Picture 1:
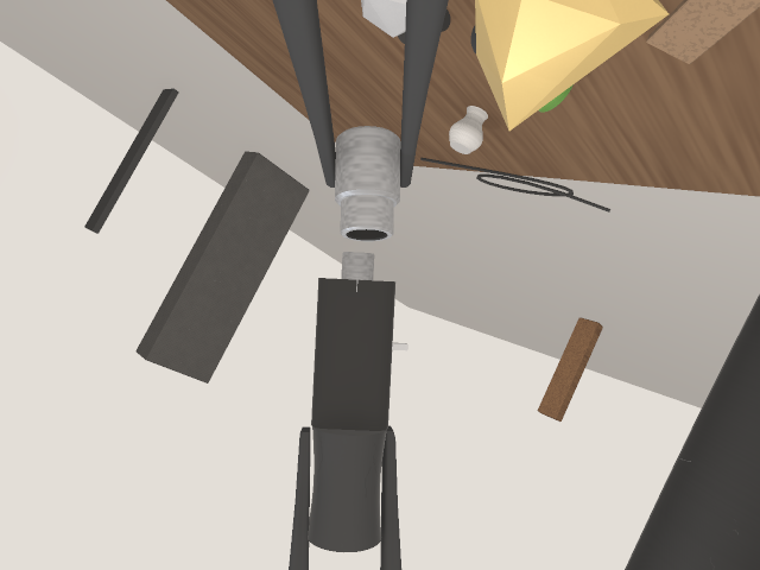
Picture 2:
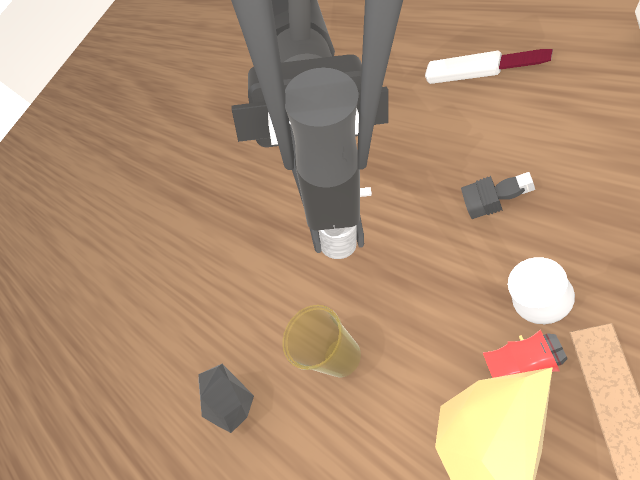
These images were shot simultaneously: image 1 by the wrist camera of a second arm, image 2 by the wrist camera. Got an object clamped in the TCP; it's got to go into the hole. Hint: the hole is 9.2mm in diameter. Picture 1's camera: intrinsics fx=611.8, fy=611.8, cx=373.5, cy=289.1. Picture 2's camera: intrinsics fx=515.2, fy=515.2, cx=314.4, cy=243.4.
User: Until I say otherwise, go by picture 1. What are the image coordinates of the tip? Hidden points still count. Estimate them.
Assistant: (358, 252)
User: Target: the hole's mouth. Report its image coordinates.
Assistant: (366, 235)
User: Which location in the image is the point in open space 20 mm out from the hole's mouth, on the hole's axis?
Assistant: (365, 320)
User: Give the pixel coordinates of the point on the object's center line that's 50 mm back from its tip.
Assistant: (348, 451)
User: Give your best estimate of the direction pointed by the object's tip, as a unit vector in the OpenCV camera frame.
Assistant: [0.05, -1.00, -0.02]
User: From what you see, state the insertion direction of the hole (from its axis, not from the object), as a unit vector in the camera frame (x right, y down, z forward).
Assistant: [0.01, -0.98, 0.18]
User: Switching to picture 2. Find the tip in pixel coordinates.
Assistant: (334, 227)
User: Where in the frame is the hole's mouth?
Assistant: (336, 208)
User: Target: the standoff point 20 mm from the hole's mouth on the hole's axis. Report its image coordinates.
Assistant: (334, 172)
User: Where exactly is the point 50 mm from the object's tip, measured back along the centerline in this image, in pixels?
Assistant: (325, 147)
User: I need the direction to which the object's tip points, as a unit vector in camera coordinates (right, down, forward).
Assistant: [0.08, 0.43, 0.90]
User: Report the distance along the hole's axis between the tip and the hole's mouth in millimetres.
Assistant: 1.7 mm
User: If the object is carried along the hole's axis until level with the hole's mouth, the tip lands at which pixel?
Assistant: (334, 230)
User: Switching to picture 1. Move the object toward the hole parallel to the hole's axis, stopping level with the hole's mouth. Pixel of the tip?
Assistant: (358, 246)
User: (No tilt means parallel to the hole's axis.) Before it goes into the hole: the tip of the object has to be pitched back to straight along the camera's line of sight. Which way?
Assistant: Away from the lens
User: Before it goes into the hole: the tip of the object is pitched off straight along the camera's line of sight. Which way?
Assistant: Toward the lens
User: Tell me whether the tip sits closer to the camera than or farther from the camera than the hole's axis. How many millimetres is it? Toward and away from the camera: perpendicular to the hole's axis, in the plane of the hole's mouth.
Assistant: farther, 10.7 mm
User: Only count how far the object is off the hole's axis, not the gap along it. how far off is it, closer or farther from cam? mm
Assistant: farther, 10.7 mm
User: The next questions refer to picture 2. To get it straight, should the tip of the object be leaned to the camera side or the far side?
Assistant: Lean it 11° to the camera side.
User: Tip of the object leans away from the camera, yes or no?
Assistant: Yes
